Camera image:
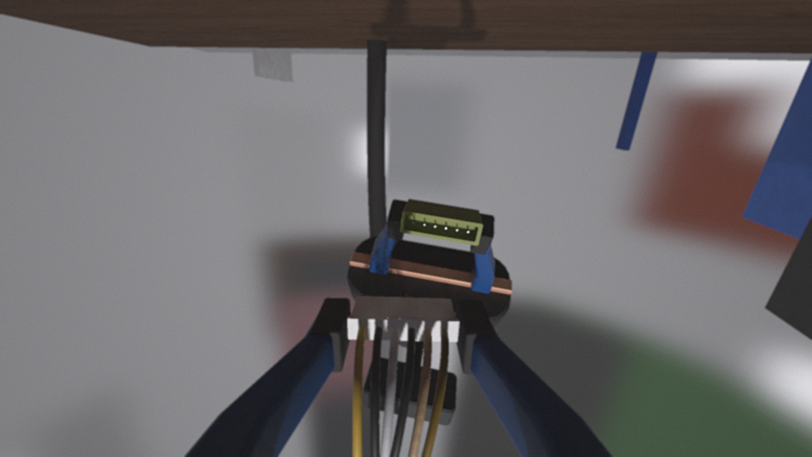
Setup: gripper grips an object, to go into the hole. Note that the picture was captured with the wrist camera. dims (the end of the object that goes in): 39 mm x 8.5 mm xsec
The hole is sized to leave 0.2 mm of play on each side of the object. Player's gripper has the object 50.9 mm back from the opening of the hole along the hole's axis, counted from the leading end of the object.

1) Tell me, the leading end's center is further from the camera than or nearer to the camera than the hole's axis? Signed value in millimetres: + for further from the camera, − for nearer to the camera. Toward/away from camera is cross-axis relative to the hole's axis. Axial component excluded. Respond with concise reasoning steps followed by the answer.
Leading end at (403, 305), hole at (440, 228)
Gap along the axis ≈ 50.9 mm
Pushed straight in, it lands at (416, 251)
Its miss has a component of 26.9 px further from the camera
Scale that way ≈ 1.65 px/mm
Offset = 26.9 / 1.65 = 16.3 mm
Final answer: 16.3
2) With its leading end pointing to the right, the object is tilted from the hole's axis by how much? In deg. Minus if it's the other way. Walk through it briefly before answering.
Leading end at (403, 305)
10 mm back along its center line: (403, 320)
If it were straight, that would be at (399, 321)
The difference has a component of 3.3 px to the right
At about 2.6 px/mm, that's 3.3 / 2.6 = 1.3 mm
Its rear end leans asin(1.3 / 10) = 7° that way, so its leading end points to the left
Final answer: -7
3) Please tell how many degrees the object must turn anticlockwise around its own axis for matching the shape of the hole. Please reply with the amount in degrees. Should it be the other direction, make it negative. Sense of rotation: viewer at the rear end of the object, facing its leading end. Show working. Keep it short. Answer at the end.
Across its leading end, its midline runs from (356, 304) to (450, 307)
Matched to the hole, that would run from (356, 300) to (449, 311)
So it's rolled about 6° anticlockwise
Final answer: -6
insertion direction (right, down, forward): [0.14, -0.37, 0.92]
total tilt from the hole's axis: 8 degrees
